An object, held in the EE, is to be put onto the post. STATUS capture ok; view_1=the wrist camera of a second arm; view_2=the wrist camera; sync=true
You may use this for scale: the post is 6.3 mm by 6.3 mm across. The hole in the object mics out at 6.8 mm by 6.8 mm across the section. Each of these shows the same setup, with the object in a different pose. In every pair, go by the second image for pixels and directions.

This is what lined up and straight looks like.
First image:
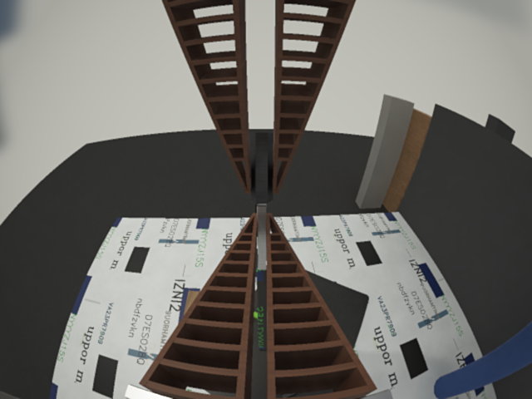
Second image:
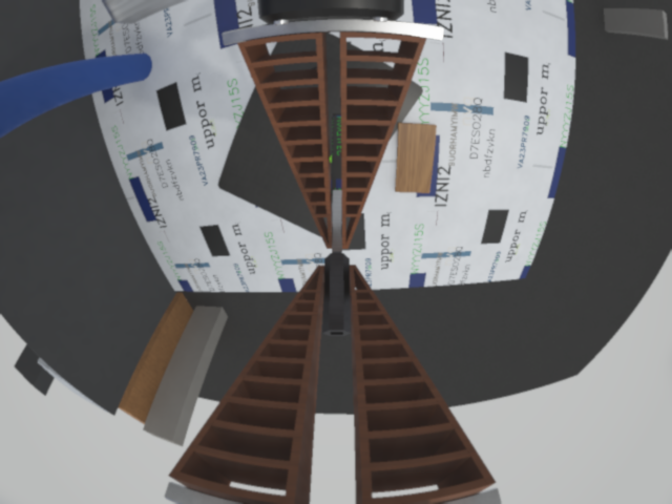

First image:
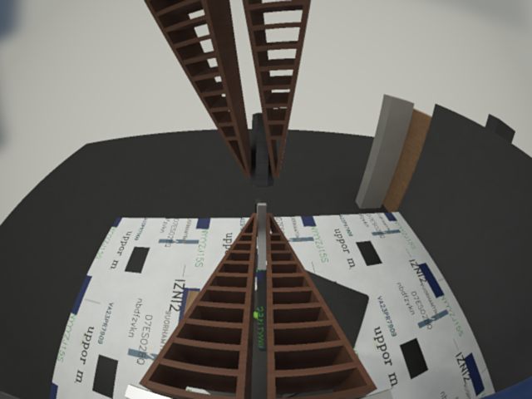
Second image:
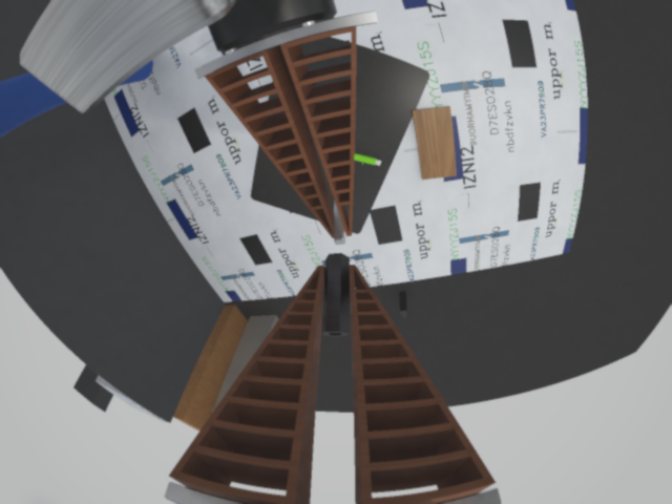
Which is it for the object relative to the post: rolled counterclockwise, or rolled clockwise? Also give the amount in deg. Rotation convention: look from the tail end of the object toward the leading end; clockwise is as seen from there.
1° clockwise
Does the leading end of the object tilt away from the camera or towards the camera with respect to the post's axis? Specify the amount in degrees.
2° towards
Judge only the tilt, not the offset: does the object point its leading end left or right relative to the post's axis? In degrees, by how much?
1° right
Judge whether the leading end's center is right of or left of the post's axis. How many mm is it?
1.3 mm left
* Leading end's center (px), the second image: (337, 258)

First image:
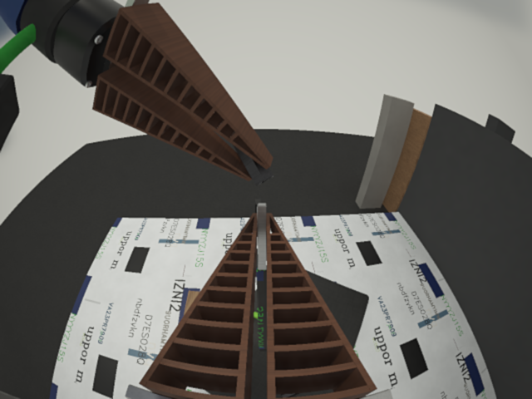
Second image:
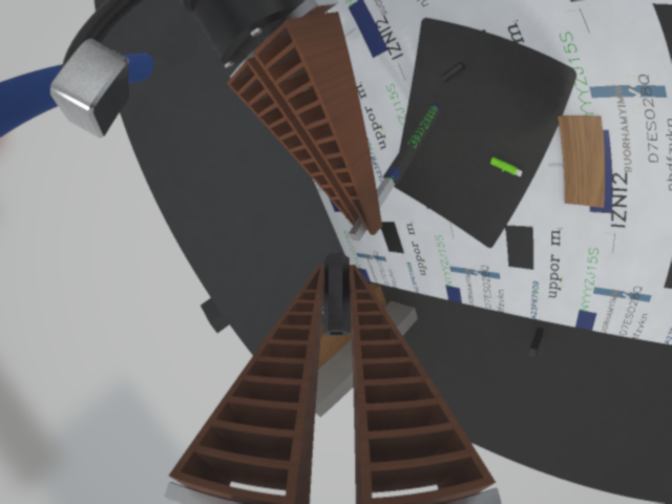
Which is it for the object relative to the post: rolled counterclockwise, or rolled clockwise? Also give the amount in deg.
30° clockwise
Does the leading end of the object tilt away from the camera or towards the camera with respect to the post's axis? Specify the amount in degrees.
17° away
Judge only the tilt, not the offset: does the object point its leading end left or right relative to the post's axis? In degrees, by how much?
28° left
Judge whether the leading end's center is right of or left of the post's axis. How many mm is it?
1.8 mm left
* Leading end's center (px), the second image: (336, 258)
